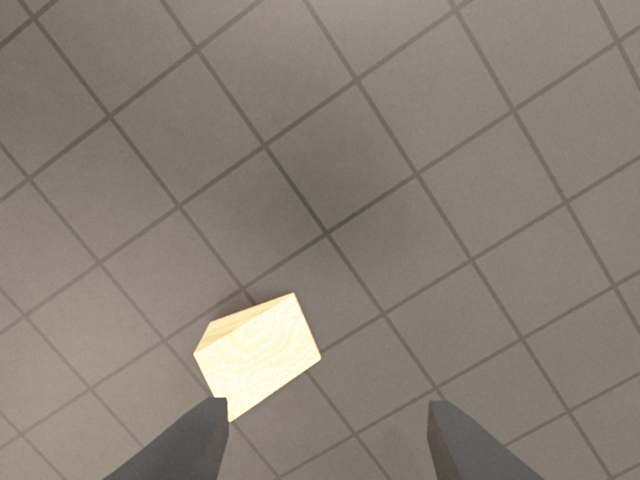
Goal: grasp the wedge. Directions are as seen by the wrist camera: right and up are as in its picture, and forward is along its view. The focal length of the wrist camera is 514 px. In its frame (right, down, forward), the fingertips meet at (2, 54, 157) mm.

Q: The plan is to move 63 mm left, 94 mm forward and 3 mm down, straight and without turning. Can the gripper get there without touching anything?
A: No

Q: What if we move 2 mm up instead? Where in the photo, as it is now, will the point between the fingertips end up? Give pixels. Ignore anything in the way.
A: (327, 410)
